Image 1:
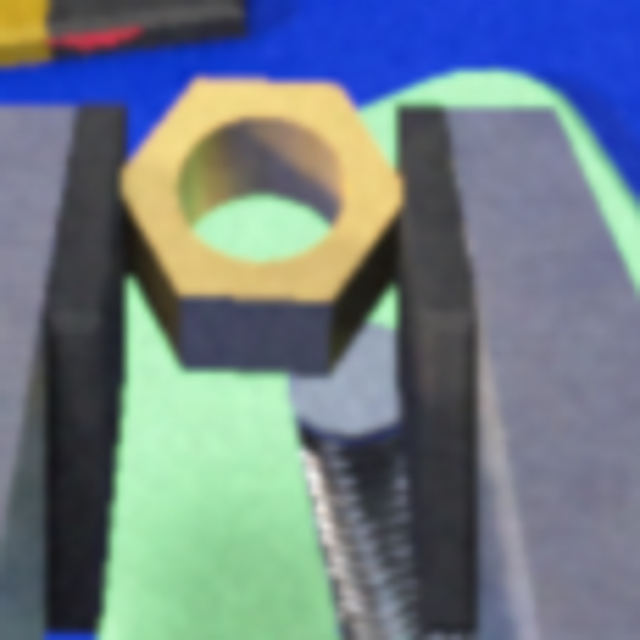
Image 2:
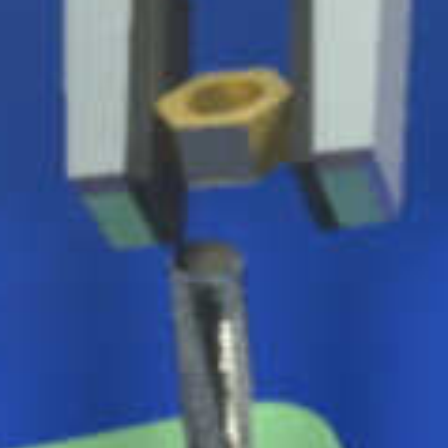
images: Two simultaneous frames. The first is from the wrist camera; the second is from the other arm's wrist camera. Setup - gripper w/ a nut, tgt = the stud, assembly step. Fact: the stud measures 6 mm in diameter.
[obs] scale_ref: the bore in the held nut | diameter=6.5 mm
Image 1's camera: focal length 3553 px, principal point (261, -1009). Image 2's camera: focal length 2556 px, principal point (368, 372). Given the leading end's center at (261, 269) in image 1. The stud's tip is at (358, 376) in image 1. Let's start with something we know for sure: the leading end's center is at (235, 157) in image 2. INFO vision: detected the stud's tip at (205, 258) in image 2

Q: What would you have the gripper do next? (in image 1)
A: Swing the nut's rear end 8° to the left and 8° further from the camera, pivoting on its leading end. Move the nut 3 mm to the right and 1 mm further from the camera. Then slide it straight on.
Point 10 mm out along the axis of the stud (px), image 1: (322, 199)
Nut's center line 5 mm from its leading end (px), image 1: (261, 188)
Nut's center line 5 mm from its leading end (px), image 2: (223, 98)
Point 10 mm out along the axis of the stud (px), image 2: (197, 150)
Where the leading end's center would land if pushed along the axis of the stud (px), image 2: (241, 247)
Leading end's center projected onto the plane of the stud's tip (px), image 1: (293, 417)
